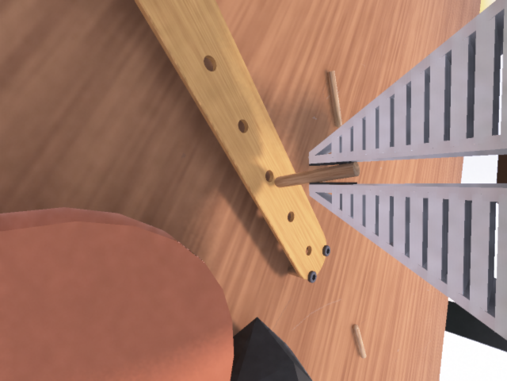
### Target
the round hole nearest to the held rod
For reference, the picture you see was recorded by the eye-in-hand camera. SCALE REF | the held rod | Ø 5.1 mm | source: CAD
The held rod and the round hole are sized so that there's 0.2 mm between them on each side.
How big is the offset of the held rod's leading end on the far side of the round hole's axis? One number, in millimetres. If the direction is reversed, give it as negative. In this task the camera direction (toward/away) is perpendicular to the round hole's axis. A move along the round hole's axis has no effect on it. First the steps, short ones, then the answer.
Leading end at (276, 182), round hole at (269, 176)
Gap along the axis ≈ 1.3 mm
Pushed straight in, it lands at (273, 182)
Its miss has a component of 4.3 px farther from the camera
Scale that way ≈ 1.47 px/mm
Offset = 4.3 / 1.47 = 2.9 mm
So: +2.9
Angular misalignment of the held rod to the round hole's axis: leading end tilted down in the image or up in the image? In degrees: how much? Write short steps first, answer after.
Leading end at (276, 182)
30 mm back along its center line: (335, 172)
If it were straight, that would be at (336, 182)
The difference has a component of 10.3 px up in the image
At about 2.69 px/mm, that's 10.3 / 2.69 = 3.8 mm
Its back end leans asin(3.8 / 30) = 7° that way, so its leading end points down in the image
So: down, 7°
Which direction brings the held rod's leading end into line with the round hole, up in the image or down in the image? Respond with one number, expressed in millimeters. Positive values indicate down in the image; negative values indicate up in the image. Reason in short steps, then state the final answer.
Leading end at (276, 182), round hole at (269, 176)
Gap along the axis ≈ 1.3 mm
Pushed straight in, it lands at (273, 182)
Its miss has a component of 6.7 px down in the image
Scale that way ≈ 2.18 px/mm
Offset = 6.7 / 2.18 = 3.1 mm
So: -3.1
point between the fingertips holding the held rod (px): (312, 174)
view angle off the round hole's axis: 47°
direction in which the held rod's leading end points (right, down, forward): [-0.67, 0.10, 0.73]
